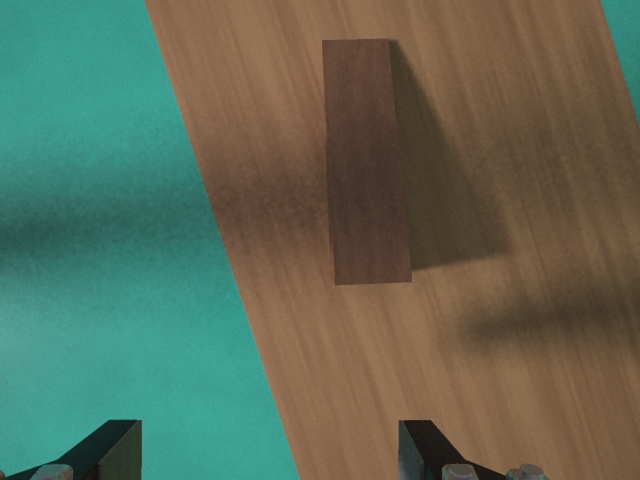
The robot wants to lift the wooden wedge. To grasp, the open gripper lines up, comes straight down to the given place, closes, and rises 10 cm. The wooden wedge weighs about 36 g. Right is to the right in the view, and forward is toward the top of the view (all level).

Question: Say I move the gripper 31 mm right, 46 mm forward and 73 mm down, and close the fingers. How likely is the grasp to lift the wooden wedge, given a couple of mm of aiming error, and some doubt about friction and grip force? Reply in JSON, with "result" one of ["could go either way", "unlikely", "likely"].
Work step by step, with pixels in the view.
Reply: Open fingertips: [274, 269] and [432, 271]
Their height above the table: 4 mm
Way in: clear.
The fingers overlap it by 30 mm from their tips.
Width at the pads: 29 mm
Once gripped, the pads press on it head-on.
Weight: about 36 g
Center of mass: [362, 189], 35 mm horizontally from the middle of where it's gripped
The pads can hold that.
Answer: {"result": "likely"}

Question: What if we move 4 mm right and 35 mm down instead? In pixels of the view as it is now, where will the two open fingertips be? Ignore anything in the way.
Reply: [191, 406] and [389, 406]
